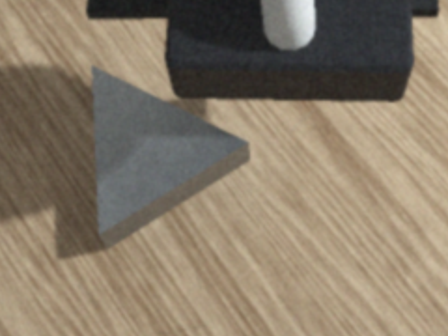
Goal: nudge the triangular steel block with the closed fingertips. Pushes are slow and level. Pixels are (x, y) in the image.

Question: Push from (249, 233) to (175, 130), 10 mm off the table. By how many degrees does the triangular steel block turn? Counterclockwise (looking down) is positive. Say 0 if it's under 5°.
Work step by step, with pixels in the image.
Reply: In the image, it goes mostly up.
The center of mass is at (149, 153).
The push's line passes right of the center of mass.
Pushing up, right of the center of mass, turns it counterclockwise.
Answer: 40
